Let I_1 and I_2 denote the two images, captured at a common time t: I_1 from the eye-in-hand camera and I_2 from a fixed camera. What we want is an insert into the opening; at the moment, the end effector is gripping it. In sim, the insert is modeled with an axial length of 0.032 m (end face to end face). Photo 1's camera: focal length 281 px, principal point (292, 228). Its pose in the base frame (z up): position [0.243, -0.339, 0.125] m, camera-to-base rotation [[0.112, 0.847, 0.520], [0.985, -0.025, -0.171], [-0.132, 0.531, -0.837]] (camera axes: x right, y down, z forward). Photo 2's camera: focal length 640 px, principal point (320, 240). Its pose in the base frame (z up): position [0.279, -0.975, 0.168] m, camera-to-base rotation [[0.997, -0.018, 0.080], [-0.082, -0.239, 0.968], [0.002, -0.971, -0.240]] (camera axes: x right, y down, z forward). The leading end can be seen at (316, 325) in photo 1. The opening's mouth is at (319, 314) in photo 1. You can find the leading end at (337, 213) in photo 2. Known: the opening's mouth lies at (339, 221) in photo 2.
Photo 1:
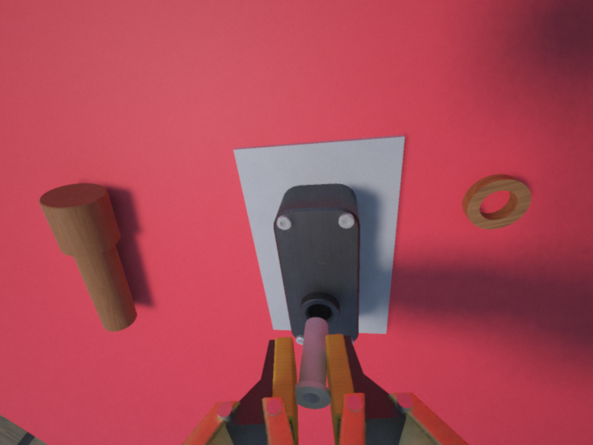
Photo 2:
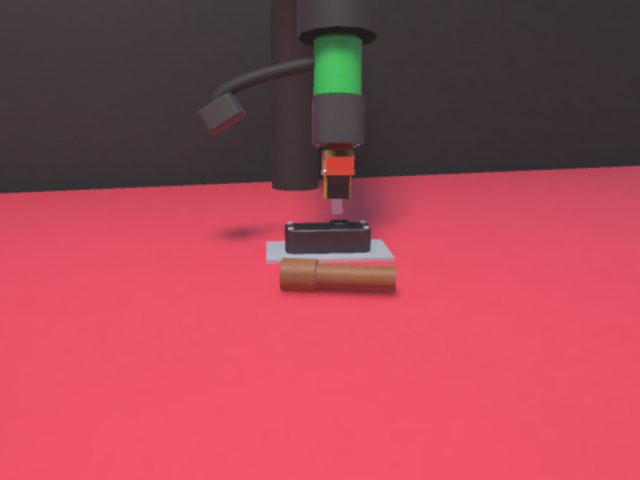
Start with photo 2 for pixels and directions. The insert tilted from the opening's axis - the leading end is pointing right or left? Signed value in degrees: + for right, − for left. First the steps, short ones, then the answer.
Leading end at (337, 213)
10 mm back along its center line: (336, 203)
If it were straight, that would be at (337, 203)
The difference has a component of 0.5 px left
At about 1.0 px/mm, that's 0.5 / 1.0 = 0.5 mm
Its tail end leans asin(0.5 / 10) = 3° that way, so its leading end points right
So: 3
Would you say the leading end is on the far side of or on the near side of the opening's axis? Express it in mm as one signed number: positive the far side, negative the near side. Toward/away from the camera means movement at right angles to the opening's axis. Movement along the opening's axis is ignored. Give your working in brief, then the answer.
Photo 2: leading end at (337, 213), opening at (339, 221)
Photo 1: leading end at (316, 325), opening at (319, 314)
Let g be the gap along the axis, d the offset away from photo 2's camera, and s the offset to the right in photo 2
s ≈ -2.2 mm
In photo 2 it looks 8.0 mm out along the axis: 0.98 g + 0.21 d = 8.0
In photo 1 it looks -0.9 mm across the axis (right is positive): 1.0 d - 0.01 s = -0.9
Solving: g = 8.4 mm, d = -0.9 mm
So: -0.9
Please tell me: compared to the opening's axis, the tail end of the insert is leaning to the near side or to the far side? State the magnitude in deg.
0°
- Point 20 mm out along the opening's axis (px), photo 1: (317, 351)
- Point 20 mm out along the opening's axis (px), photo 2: (339, 201)
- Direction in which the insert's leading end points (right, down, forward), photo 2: [0.04, 0.97, 0.24]
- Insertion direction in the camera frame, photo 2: [0.00, 0.97, 0.24]
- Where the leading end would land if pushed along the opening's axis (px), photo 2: (337, 221)
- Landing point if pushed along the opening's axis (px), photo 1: (317, 310)
